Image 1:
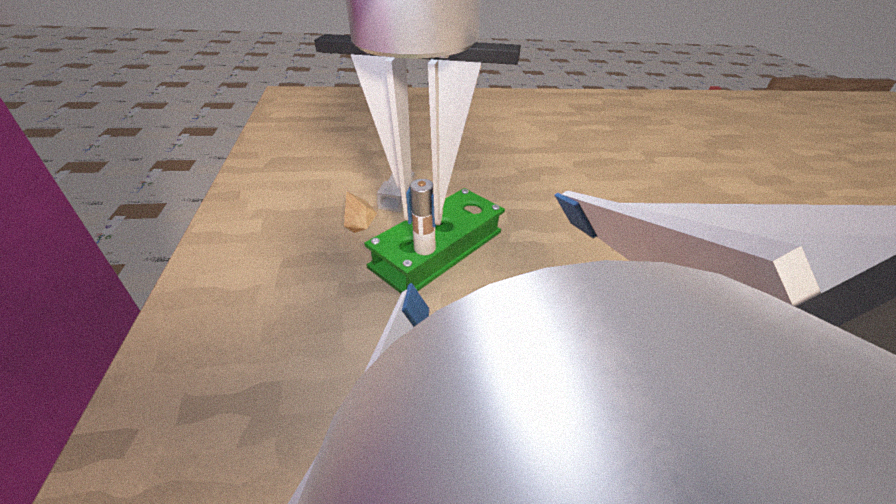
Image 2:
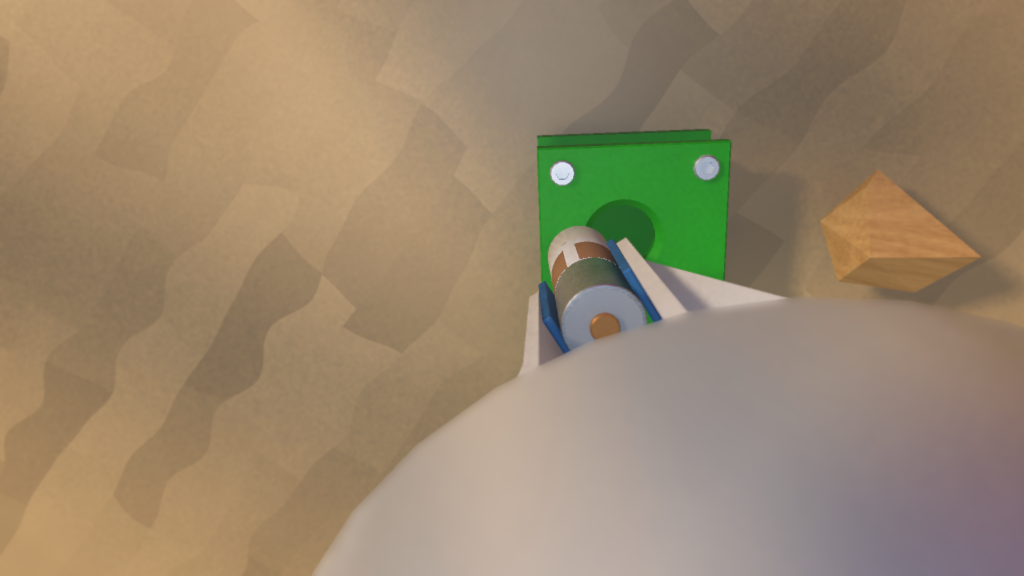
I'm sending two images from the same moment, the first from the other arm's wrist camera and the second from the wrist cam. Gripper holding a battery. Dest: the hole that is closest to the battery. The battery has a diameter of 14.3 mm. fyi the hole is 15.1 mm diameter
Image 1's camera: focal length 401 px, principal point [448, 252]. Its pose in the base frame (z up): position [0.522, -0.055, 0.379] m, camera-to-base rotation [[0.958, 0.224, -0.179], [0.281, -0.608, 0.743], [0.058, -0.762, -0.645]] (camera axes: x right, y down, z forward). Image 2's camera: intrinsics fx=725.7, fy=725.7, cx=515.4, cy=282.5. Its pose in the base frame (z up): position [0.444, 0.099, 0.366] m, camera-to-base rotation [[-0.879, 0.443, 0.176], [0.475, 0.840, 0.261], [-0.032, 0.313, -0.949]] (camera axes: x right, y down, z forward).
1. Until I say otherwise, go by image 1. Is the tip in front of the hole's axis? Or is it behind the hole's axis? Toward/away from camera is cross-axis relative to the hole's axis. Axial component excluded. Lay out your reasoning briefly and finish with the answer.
Image 1: tip at [424, 248], hole at [410, 244]
Image 2: tip at [578, 255], hole at [623, 238]
Let g be the gap along the axis, d the offset away from image 1's camera, and s the offset to the right in image 1
s ≈ 9.8 mm
In image 1 it looks -2.8 mm out along the axis: 0.77 g + 0.63 d - 0.01 s = -2.8
In image 2 it looks -0.4 mm out along the axis: 0.28 g + 0.88 d + 0.38 s = -0.4
Solving: g = 0.4 mm, d = -4.8 mm
Answer: in front
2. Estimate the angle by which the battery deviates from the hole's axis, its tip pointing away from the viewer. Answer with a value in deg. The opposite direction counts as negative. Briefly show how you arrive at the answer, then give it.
If it were straight, the battery would be seen about 50° from end-on
It's seen about 50° from end-on
Its back end leans 50 - 50 = 0°
Answer: 0
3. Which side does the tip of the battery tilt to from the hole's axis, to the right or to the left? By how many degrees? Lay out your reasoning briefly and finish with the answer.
Tip at [424, 248]
50 mm back along its center line: [421, 184]
If it were straight, that would be at [426, 184]
The difference has a component of 4.8 px to the left
At about 1.68 px/mm, that's 4.8 / 1.68 = 2.9 mm
Its back end leans asin(2.9 / 50) = 3° that way, so its tip points to the right
Answer: right, 3 degrees
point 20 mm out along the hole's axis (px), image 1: [410, 220]
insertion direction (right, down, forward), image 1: [-0.06, 0.76, 0.65]
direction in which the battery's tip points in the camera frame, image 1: [0.00, 0.76, 0.65]
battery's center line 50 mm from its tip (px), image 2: [604, 326]
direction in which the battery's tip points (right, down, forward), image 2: [0.00, -0.27, 0.96]
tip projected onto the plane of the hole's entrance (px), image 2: [578, 255]
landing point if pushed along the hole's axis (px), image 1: [424, 248]
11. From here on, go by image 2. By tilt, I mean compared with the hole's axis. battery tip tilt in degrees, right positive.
-3
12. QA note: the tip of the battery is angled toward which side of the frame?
Left
